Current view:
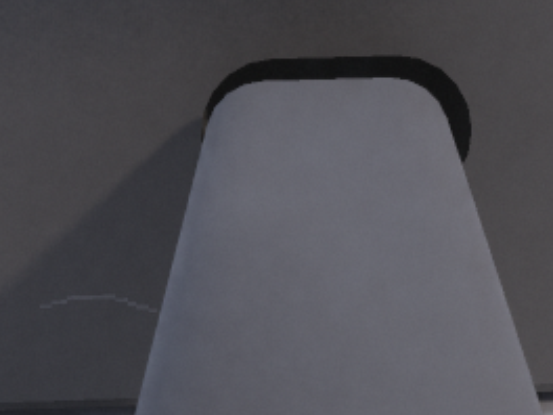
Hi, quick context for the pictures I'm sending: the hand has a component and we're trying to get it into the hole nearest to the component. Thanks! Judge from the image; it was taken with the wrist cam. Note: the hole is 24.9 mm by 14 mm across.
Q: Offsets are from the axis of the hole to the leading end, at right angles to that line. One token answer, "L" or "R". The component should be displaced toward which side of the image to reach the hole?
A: R
